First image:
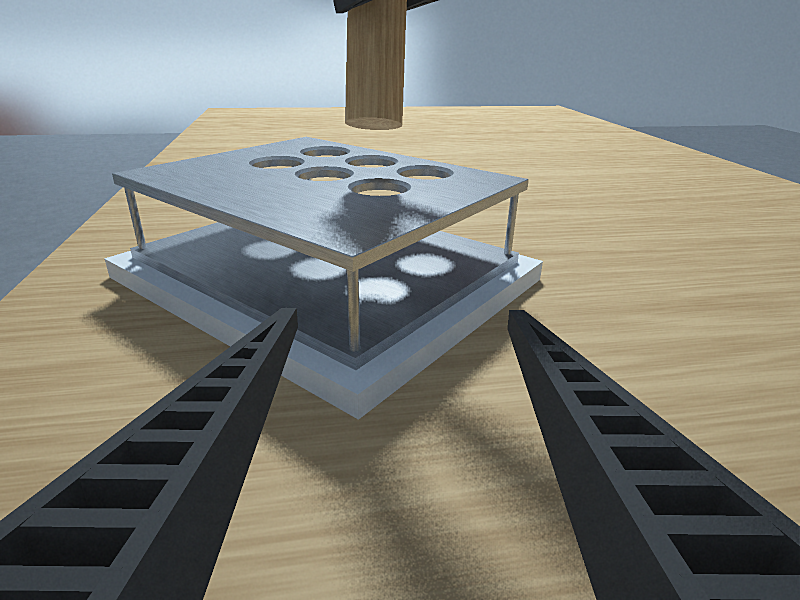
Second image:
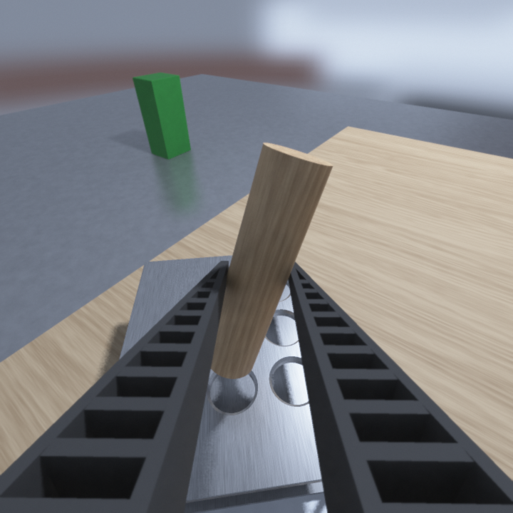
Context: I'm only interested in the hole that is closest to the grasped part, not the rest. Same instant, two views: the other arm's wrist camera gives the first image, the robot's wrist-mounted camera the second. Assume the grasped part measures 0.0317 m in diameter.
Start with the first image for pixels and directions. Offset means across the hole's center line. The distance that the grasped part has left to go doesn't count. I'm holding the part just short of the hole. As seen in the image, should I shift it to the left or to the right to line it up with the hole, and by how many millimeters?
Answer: To the right, 3.1 mm

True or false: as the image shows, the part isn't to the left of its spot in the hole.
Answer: False

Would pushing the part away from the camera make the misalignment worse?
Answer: Yes

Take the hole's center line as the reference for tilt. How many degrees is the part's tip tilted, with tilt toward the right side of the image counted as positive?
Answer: -2°

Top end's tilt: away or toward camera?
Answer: away
